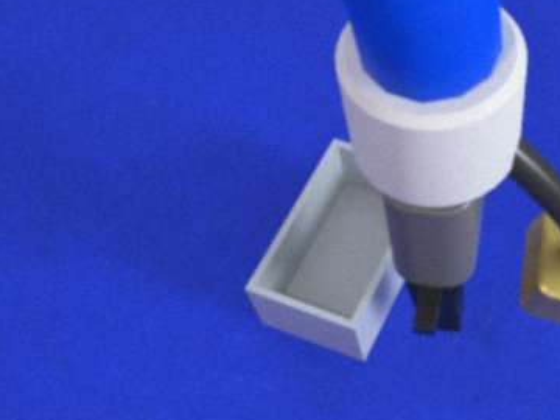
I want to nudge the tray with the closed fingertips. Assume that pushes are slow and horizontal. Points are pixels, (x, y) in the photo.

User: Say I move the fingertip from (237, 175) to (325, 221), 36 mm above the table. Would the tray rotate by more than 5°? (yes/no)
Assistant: no
